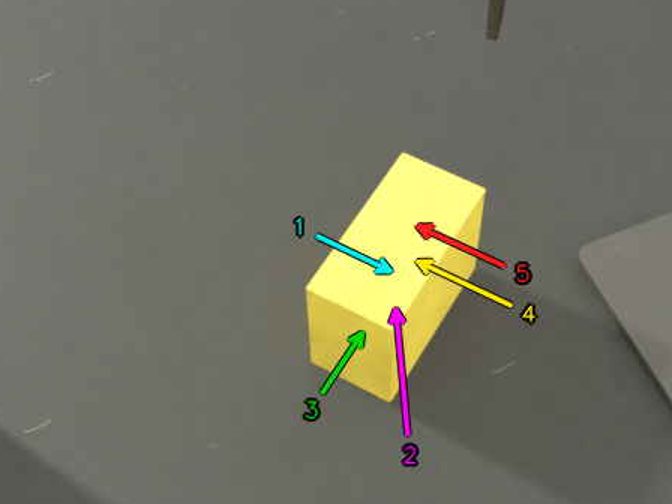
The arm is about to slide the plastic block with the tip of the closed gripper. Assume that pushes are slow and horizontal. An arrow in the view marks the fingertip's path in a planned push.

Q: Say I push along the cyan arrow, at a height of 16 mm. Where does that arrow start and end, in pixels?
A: From (318, 236) to (390, 270)

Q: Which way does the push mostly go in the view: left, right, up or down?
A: right

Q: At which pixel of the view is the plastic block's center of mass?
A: (396, 277)

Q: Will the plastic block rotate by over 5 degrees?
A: Yes
